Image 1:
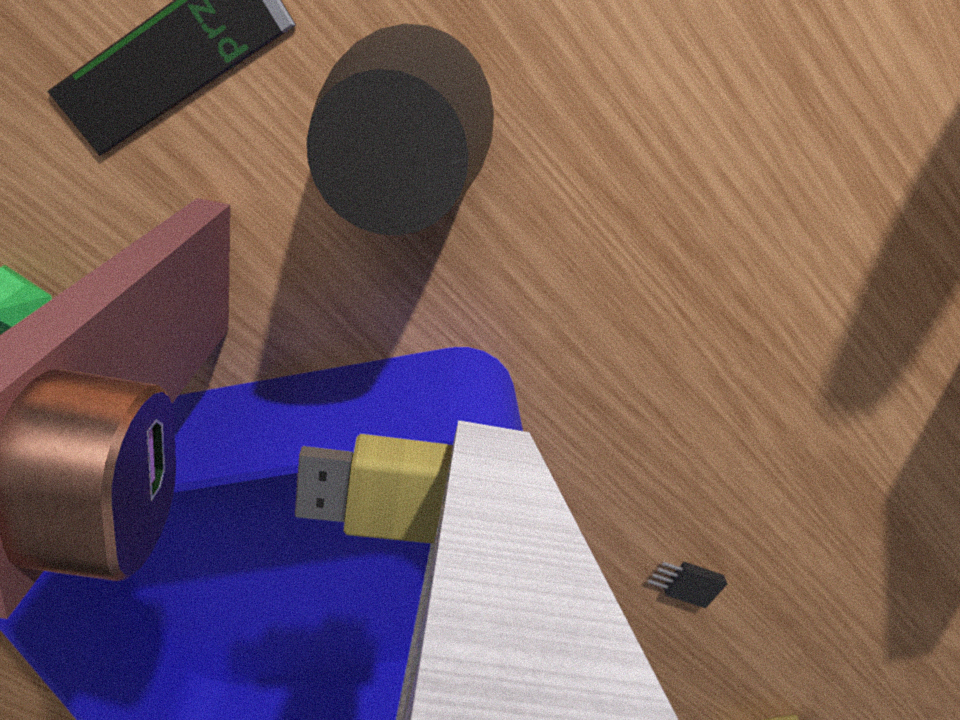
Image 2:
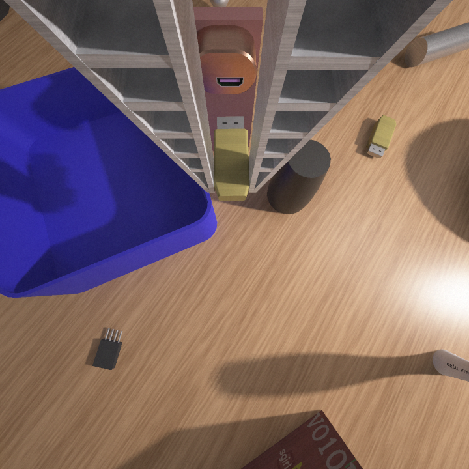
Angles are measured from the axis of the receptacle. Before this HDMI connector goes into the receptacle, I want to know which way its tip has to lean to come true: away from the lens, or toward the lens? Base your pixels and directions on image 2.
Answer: Away from the lens
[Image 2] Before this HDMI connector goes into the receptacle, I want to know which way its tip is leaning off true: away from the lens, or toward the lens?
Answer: Toward the lens
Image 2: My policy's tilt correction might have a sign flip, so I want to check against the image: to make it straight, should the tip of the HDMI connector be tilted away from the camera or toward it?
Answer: The tip should be tilted away from the camera.
